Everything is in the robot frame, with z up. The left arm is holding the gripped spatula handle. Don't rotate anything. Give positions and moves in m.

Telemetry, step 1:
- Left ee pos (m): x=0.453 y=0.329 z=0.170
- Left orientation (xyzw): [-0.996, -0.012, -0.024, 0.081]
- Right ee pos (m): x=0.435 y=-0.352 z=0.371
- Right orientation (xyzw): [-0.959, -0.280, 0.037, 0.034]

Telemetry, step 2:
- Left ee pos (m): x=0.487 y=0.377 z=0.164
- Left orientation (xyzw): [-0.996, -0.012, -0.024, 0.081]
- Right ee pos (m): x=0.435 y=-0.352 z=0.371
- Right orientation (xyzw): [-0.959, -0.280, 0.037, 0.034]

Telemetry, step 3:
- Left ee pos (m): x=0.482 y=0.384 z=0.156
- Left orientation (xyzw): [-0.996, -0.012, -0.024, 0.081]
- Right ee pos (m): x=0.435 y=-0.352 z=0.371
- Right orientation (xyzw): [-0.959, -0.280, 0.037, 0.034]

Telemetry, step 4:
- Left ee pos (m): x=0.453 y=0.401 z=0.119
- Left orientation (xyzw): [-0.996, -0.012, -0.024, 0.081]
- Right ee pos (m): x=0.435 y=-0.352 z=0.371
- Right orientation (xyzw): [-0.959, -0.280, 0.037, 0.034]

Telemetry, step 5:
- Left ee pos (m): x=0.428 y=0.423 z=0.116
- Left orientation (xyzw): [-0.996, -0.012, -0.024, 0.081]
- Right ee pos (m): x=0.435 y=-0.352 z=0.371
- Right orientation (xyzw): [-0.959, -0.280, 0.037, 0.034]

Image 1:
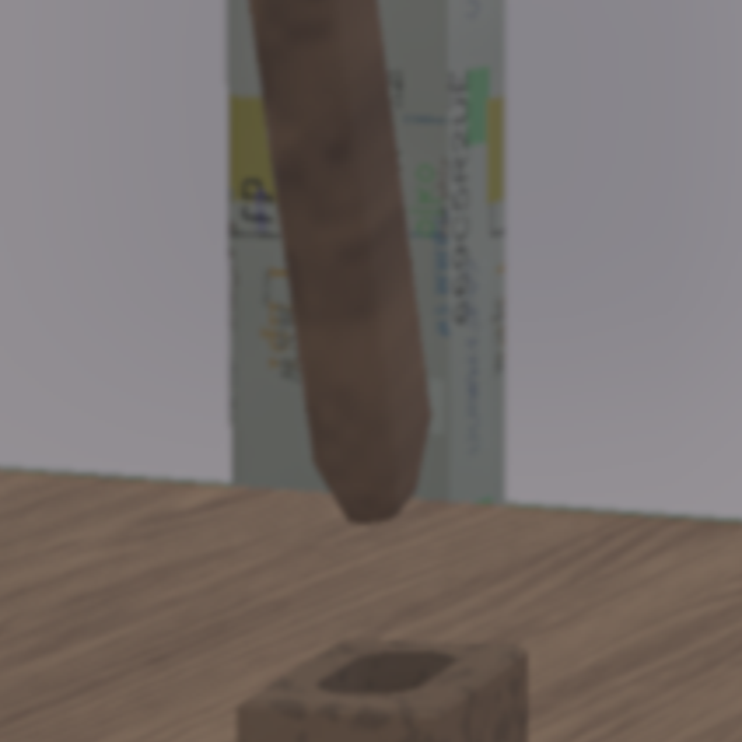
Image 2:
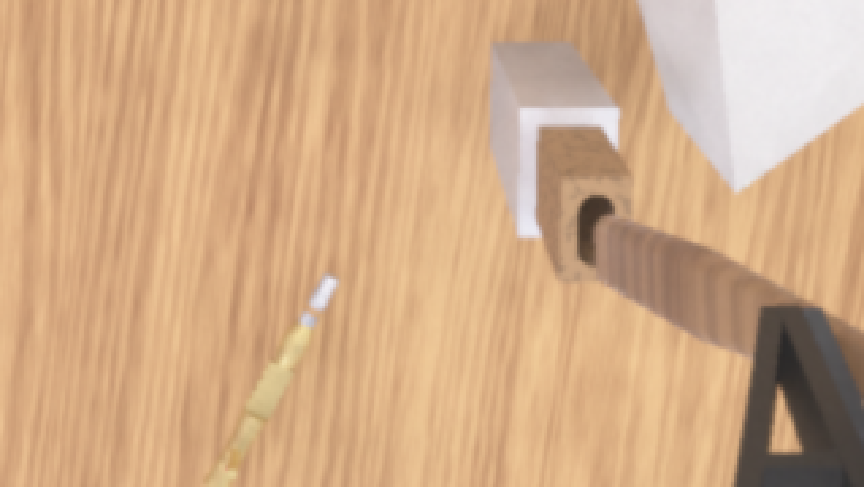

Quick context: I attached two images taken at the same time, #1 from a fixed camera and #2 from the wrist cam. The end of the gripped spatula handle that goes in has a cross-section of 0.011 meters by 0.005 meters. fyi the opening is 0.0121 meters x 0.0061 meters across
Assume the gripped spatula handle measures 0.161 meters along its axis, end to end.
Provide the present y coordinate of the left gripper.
0.423
